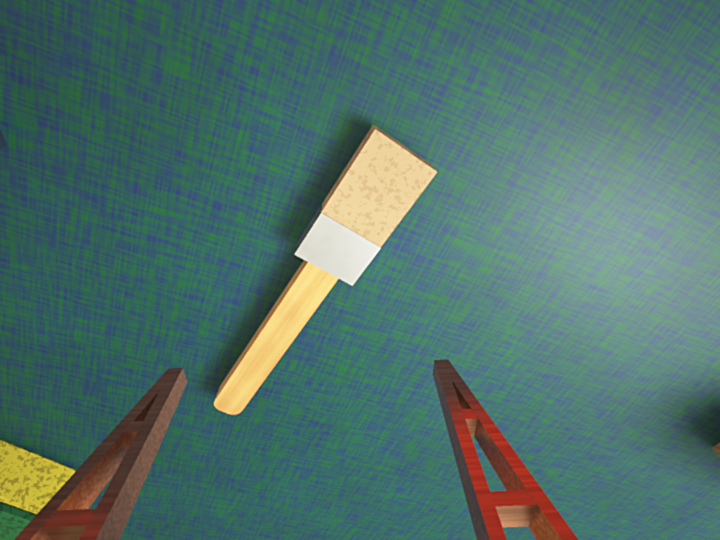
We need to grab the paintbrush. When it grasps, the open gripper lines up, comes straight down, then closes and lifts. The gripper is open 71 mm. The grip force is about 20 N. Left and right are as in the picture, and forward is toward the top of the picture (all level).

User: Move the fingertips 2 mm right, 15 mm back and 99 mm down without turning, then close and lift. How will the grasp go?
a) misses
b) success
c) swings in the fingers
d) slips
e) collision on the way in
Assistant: b

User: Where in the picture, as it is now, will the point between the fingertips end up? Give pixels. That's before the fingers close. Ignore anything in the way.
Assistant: [328, 256]

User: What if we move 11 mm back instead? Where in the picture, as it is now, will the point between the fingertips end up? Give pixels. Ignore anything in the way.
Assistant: [312, 398]

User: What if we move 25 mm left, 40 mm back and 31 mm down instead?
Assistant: [260, 392]

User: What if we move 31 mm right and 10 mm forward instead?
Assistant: [420, 341]

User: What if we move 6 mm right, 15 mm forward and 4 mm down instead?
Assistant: [329, 320]

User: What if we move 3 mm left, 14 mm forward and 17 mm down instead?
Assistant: [301, 296]

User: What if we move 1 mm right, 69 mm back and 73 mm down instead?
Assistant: [329, 370]

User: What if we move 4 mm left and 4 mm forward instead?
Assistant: [296, 360]
